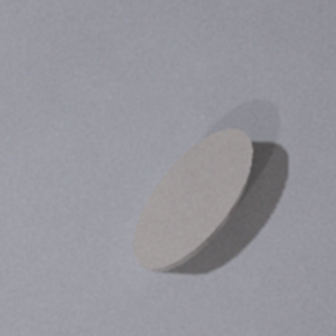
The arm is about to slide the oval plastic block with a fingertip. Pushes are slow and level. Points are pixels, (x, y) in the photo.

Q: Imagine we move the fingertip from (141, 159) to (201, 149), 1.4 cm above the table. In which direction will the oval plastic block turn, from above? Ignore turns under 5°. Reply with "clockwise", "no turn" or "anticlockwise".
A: clockwise
